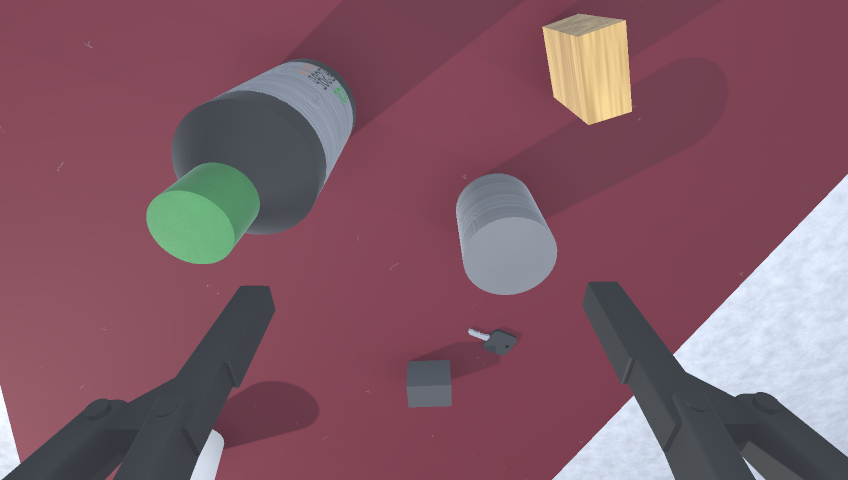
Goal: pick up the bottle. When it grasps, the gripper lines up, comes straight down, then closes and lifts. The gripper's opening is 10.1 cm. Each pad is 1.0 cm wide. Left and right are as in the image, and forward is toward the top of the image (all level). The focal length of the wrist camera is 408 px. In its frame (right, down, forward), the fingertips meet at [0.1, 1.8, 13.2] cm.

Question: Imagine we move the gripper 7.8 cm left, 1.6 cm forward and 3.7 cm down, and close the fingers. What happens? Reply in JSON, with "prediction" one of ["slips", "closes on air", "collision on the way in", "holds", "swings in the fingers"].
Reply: {"prediction": "holds"}
